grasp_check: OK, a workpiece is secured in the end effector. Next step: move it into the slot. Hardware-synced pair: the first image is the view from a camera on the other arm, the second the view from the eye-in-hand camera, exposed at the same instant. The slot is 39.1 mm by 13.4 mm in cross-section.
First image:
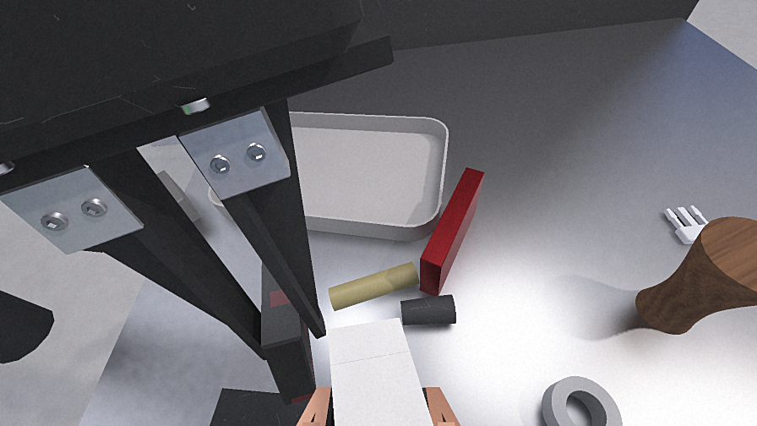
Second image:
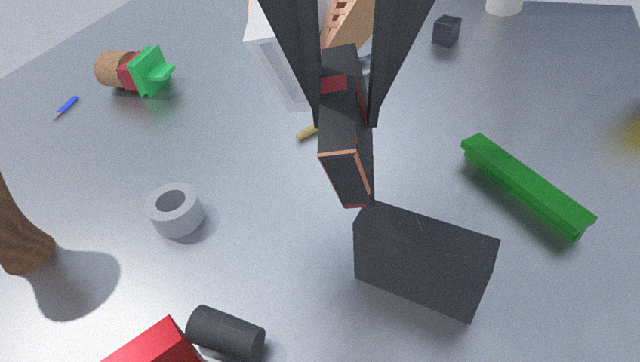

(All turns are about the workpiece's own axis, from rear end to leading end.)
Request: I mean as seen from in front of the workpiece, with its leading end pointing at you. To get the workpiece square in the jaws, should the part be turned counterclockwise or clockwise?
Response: Counterclockwise
